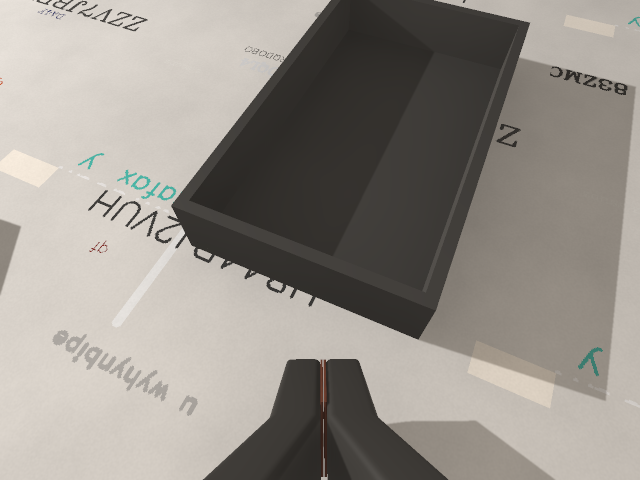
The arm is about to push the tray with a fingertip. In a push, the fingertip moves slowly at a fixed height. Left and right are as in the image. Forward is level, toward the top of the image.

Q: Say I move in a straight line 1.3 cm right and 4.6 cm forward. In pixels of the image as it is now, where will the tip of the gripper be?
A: (361, 247)

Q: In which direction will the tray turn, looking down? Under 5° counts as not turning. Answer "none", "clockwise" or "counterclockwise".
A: none

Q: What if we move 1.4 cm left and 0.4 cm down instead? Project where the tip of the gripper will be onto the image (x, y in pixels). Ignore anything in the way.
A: (273, 395)

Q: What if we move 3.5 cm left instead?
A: (195, 393)

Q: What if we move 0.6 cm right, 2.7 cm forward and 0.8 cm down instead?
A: (340, 311)

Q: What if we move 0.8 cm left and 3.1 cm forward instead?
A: (297, 289)

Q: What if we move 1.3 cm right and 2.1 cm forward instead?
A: (365, 320)

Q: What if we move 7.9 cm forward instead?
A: (322, 172)
